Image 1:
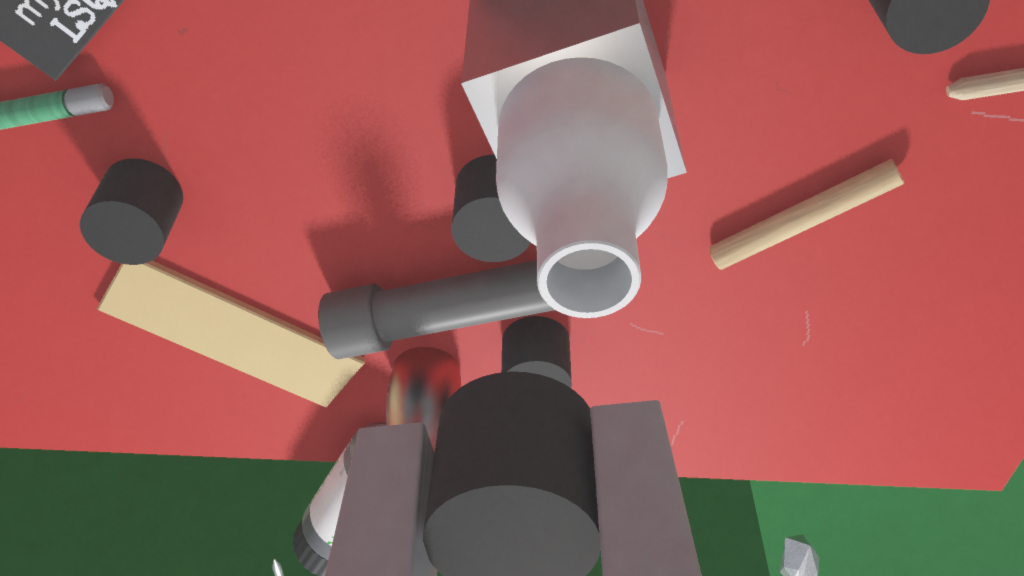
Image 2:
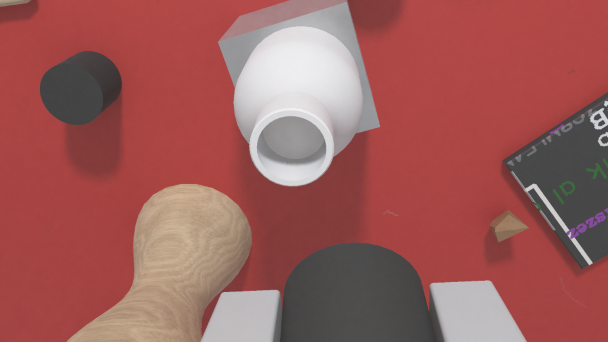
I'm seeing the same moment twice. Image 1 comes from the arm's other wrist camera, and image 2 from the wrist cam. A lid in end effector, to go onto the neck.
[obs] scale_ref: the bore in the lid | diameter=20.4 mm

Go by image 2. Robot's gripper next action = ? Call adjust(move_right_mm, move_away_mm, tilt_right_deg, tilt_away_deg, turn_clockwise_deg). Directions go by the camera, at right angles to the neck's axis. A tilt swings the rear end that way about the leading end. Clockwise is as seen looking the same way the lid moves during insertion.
adjust(-12.9, -9.0, -1, -5, 0)
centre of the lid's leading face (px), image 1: (517, 428)
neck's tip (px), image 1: (589, 281)
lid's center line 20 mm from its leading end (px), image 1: (511, 537)
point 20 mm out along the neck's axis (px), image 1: (594, 358)
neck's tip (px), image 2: (291, 149)
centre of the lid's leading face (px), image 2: (352, 297)
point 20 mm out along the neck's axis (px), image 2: (285, 187)
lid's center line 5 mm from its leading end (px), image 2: (354, 319)
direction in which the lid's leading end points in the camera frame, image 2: [0.02, -0.49, 0.87]
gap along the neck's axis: 42.5 mm
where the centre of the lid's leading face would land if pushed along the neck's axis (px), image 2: (345, 186)
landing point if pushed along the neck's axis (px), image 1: (518, 247)
